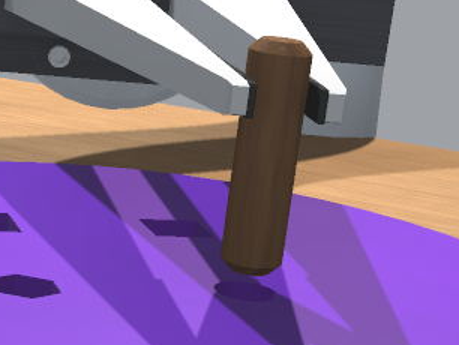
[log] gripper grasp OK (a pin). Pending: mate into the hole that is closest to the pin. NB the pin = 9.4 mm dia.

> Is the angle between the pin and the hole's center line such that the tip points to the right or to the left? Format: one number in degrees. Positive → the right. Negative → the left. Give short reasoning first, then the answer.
Tip at (249,269)
30 mm back along its center line: (277,74)
If it were straight, that would be at (277,74)
The difference has a component of 0.1 px to the right
At about 6.86 px/mm, that's 0.1 / 6.86 = 0.0 mm
Its tail end leans asin(0.0 / 30) = 0° that way
Final answer: 0
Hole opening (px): (245,291)
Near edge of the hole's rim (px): (244,300)
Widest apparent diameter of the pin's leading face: 40 px
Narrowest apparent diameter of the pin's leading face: 11 px
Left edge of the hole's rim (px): (213,286)
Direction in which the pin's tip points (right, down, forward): [-0.11, 0.95, 0.28]
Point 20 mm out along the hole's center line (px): (263,163)
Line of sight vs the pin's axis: 74°
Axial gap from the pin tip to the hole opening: 3.4 mm
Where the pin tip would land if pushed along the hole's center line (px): (246,291)
